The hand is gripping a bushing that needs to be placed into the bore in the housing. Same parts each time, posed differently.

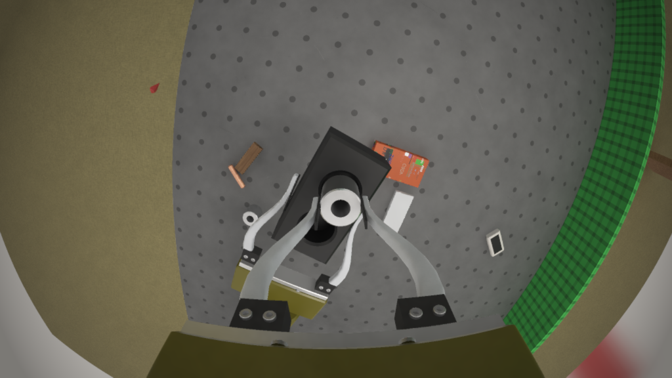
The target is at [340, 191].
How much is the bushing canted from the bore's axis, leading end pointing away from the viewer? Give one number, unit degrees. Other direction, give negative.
0
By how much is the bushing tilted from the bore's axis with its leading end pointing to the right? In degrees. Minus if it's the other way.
0

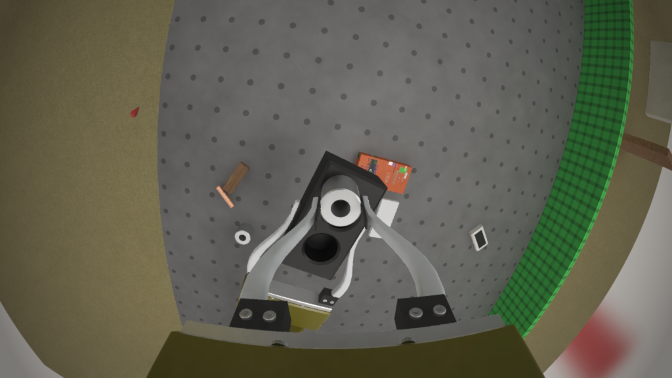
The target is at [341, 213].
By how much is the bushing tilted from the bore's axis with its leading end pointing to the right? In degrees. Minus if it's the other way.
6

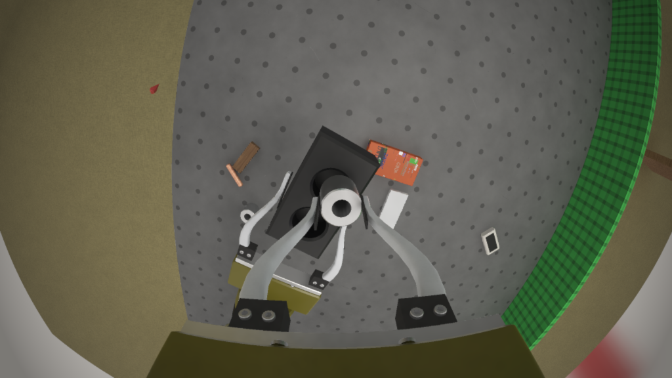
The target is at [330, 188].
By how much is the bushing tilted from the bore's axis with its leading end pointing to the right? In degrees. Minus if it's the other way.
-4

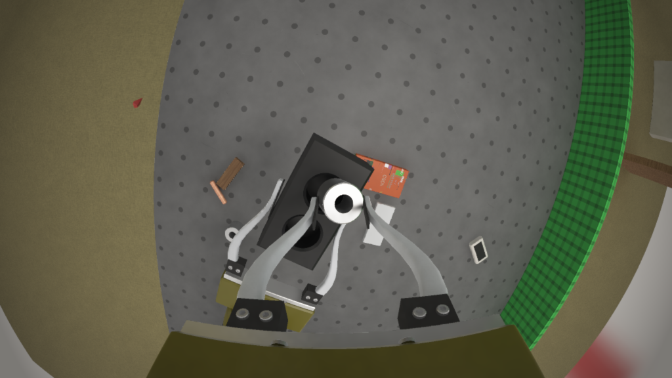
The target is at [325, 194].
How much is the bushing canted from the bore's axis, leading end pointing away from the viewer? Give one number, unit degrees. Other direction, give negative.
6
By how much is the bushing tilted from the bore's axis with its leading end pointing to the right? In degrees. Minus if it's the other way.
-9

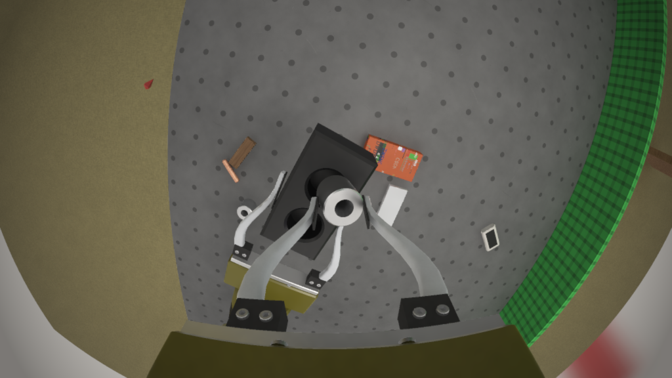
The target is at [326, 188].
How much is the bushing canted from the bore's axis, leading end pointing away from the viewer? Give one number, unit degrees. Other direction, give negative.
3
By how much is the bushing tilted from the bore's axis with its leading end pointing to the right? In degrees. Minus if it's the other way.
-13

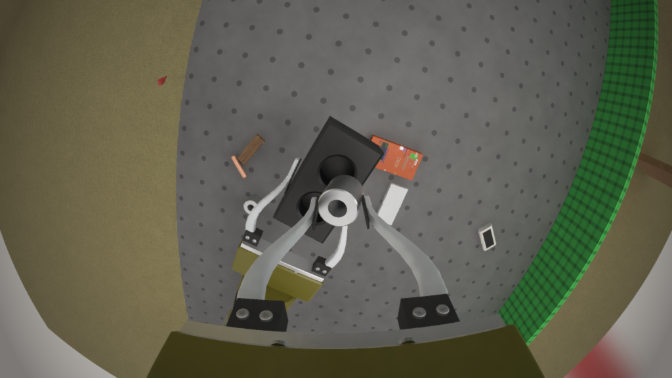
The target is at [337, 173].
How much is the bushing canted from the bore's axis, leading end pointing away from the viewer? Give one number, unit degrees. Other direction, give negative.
-1
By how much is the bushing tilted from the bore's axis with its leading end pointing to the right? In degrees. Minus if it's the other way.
12

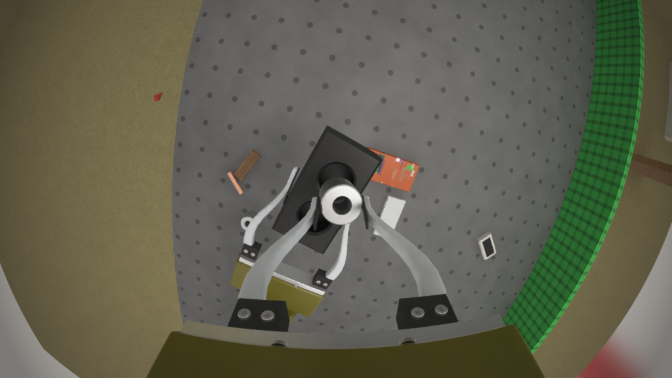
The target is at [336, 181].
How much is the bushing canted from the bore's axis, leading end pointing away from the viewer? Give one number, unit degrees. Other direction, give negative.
4
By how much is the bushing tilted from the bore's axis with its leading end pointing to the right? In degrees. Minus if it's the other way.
-5

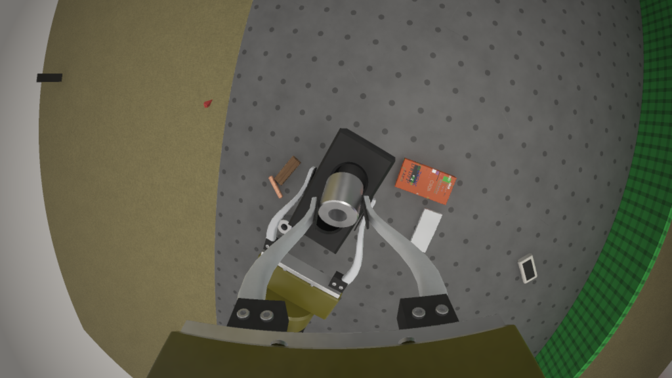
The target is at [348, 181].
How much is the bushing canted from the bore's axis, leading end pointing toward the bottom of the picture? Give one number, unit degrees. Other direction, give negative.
-32
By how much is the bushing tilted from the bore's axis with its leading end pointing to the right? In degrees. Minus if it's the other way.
1
